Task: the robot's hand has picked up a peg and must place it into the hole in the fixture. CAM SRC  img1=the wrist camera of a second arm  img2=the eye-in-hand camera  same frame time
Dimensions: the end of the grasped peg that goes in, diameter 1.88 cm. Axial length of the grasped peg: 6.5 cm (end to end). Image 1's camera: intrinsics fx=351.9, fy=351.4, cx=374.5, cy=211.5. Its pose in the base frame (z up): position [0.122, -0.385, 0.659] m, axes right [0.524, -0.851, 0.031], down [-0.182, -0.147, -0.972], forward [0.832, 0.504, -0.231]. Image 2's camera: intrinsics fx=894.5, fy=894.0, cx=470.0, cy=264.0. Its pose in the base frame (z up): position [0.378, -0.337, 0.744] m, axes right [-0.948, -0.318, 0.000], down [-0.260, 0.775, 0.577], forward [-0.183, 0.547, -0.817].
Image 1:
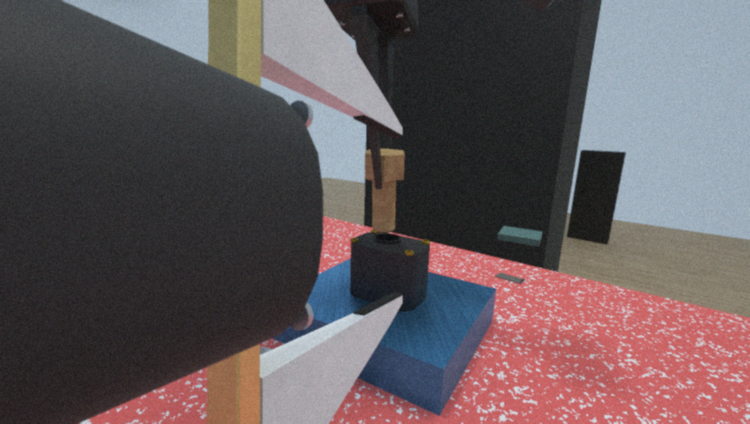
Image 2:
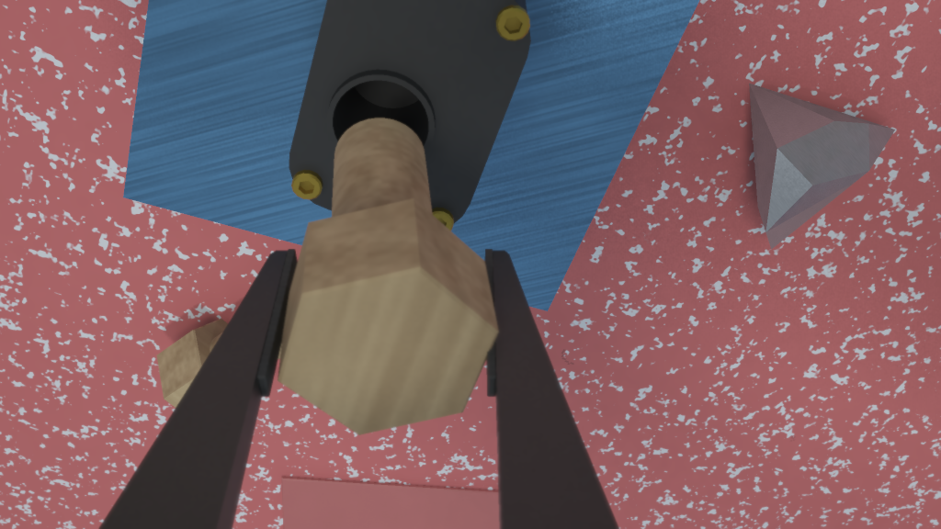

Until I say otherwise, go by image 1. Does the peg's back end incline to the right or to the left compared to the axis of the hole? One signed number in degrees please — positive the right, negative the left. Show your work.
Tip at x=383, y=229
50 mm back along its center line: x=384, y=171
If it were straight, that would be at x=385, y=170
The difference has a component of 1.3 px to the left
At about 1.26 px/mm, that's 1.3 / 1.26 = 1.0 mm
Its back end leans asin(1.0 / 50) = 1° that way, so its tip points to the right
=> -1
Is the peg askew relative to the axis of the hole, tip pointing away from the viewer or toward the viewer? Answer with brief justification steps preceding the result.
If it were straight, the peg would be seen about 74° from end-on
It's seen about 68° from end-on
Its back end leans 74 - 68 = 6° toward the viewer, so its tip points away from the viewer
=> Away
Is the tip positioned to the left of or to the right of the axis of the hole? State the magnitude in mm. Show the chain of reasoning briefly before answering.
Tip at x=383, y=229, hole at x=387, y=237
Gap along the axis ≈ 5.9 mm
Pushed straight in, it lands at x=383, y=236
Its miss has a component of 4.5 px to the left
Scale that way ≈ 1.19 px/mm
Offset = 4.5 / 1.19 = 3.8 mm
=> Left, 3.8 mm
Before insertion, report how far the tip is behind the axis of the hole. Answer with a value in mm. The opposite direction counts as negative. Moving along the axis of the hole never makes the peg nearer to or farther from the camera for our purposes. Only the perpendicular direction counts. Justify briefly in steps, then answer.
Image 1: tip at x=383, y=229, hole at x=387, y=237
Image 2: tip at x=379, y=154, hole at x=380, y=125
Let g be the gap along the axis, d the offset away from image 1's camera, and s the offset to the right in image 1
s ≈ -3.8 mm
In image 1 it looks 5.9 mm out along the axis: 0.95 g + 0.3 d = 5.9
In image 2 it looks 0.9 mm across the axis (right is positive): -0.92 d - 0.4 s = 0.9
Solving: g = 6.0 mm, d = 0.7 mm
=> 0.7
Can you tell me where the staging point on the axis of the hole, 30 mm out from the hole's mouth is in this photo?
x=389, y=202
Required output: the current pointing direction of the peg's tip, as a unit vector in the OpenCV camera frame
[-0.01, 0.95, 0.33]
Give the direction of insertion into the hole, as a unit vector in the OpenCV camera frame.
[-0.03, 0.97, 0.23]
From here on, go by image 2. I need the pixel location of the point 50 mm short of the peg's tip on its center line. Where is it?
x=385, y=298
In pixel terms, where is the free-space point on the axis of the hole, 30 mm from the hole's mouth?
x=367, y=197
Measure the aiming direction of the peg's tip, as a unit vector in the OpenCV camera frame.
[-0.10, -0.58, 0.81]
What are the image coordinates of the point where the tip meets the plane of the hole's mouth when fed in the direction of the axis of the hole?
x=382, y=141
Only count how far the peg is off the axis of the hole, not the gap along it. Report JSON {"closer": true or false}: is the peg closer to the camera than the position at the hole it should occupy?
{"closer": false}
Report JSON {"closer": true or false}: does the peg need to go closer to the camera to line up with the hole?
{"closer": true}
